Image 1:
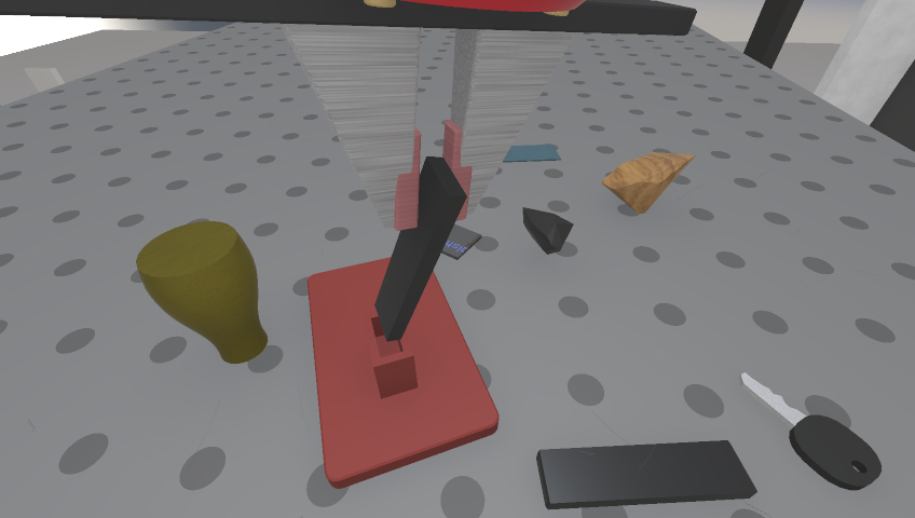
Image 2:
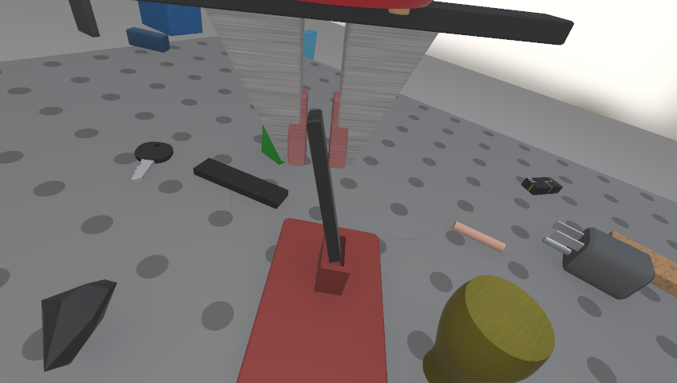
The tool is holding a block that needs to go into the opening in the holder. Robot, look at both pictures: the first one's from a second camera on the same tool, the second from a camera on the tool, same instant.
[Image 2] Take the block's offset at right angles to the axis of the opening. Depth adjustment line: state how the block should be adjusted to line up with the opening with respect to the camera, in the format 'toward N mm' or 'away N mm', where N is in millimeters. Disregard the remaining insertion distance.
away 3 mm
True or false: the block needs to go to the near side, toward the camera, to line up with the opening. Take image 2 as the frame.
False
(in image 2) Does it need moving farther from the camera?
Yes.
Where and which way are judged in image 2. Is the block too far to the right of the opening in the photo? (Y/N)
N
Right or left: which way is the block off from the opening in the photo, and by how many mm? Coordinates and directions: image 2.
Left, 1 mm
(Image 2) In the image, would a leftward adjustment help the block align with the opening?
No
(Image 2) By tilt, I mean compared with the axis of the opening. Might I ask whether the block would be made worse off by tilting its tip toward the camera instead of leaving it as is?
Yes
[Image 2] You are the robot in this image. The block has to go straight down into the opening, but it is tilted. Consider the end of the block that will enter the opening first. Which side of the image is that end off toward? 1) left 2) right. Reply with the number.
2
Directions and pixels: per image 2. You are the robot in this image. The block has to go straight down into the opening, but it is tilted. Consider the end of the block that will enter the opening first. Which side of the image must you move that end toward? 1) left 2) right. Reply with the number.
1
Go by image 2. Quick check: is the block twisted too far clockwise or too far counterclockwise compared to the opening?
counterclockwise
